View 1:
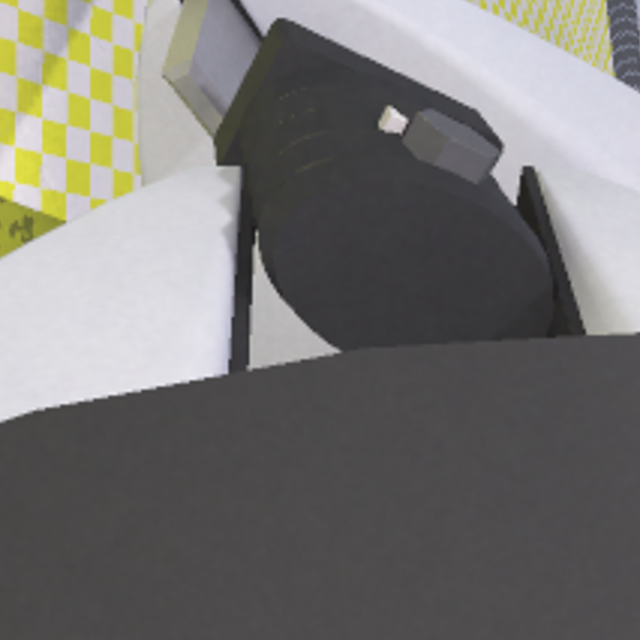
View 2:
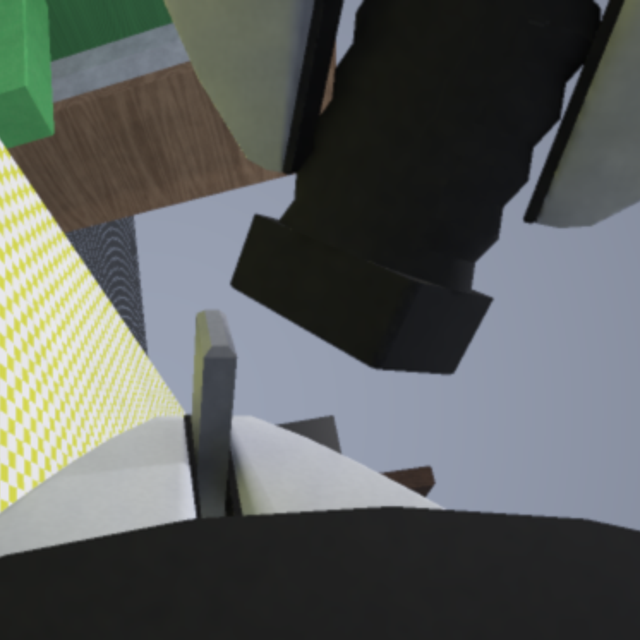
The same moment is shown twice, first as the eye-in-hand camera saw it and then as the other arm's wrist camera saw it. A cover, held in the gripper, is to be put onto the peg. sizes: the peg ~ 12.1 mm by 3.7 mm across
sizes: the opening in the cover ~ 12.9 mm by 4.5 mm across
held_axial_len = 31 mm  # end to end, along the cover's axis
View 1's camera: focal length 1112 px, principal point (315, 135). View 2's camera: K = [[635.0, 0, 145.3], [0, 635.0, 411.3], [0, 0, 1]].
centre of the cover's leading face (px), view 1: (348, 128)
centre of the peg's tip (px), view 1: (210, 117)
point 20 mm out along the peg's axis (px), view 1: (178, 254)
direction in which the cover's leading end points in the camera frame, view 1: [-0.12, -0.35, 0.93]
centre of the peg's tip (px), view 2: (215, 326)
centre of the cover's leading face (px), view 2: (334, 328)
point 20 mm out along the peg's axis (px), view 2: (227, 144)
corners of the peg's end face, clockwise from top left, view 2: (204, 309), (219, 309), (228, 346), (211, 346)
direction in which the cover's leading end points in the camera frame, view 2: [-0.29, 0.87, 0.39]
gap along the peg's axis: 2.6 mm
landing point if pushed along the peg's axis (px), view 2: (330, 349)
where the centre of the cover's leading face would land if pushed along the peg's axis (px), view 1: (349, 112)
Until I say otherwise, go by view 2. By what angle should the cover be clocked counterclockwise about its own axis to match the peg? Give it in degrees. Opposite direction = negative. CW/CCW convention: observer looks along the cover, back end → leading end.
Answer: -31
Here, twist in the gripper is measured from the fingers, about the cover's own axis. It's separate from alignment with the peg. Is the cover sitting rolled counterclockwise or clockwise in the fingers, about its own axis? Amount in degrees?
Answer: clockwise, 26 deg
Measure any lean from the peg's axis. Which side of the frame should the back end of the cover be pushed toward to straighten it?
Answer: Left
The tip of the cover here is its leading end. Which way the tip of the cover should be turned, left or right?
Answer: It should be turned to the right.
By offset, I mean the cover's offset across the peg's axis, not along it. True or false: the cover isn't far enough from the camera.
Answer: True
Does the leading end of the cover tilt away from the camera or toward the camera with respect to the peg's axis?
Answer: toward
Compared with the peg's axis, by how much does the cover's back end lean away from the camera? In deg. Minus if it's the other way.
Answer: +11
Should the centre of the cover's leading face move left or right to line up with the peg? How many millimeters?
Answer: left, 13.0 mm
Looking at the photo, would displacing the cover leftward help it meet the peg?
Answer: Yes
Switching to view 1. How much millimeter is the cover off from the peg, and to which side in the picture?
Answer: 13.1 mm to the right
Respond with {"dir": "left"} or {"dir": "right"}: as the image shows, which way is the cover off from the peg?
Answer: {"dir": "right"}
